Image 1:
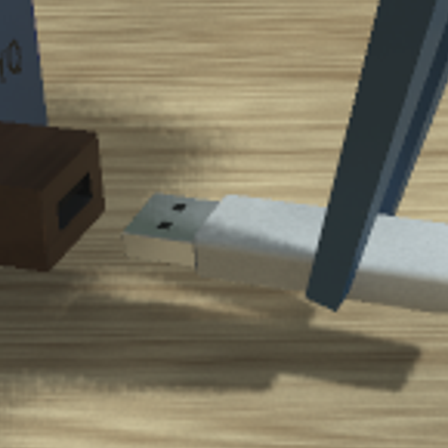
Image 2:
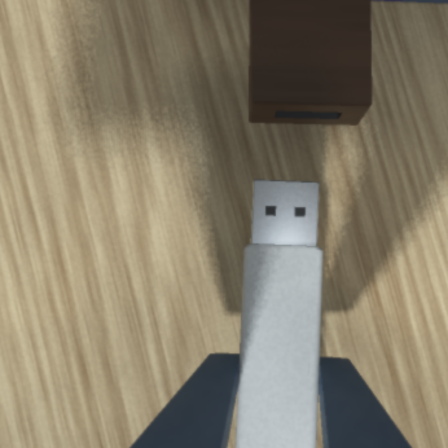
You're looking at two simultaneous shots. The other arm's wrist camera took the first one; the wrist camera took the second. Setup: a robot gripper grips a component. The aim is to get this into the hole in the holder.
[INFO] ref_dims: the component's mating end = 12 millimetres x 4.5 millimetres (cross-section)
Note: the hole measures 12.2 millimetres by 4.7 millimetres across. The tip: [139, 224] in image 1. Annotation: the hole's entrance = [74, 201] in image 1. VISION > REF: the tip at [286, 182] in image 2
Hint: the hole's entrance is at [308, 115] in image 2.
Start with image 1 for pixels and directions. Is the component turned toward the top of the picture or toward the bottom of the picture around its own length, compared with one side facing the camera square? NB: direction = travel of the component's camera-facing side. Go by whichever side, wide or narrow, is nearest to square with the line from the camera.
Down

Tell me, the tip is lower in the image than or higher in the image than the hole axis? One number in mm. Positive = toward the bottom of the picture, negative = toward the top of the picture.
2.2

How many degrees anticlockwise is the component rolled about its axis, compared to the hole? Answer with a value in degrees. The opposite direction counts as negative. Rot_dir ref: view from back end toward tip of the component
4.7

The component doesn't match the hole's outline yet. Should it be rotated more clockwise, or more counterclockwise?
It should be rotated more clockwise.

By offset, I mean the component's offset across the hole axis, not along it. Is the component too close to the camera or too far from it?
Too close

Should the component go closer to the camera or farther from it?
Farther

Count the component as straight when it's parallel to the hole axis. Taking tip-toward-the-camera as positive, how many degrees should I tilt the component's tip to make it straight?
2.3 degrees
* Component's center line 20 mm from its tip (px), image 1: [261, 242]
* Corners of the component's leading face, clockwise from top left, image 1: [154, 191], [157, 217], [124, 257], [120, 232]
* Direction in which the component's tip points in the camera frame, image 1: [-0.92, -0.19, 0.34]
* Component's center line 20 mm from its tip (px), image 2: [282, 291]
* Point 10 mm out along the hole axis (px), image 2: [308, 168]
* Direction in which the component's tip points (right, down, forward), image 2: [0.04, -0.99, 0.11]
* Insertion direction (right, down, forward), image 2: [0.00, -0.99, 0.10]
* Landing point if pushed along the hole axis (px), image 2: [286, 115]
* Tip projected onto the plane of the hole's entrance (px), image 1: [64, 214]

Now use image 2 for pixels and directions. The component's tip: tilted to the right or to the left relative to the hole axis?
Right

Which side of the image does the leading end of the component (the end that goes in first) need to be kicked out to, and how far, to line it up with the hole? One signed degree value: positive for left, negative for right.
2.4°
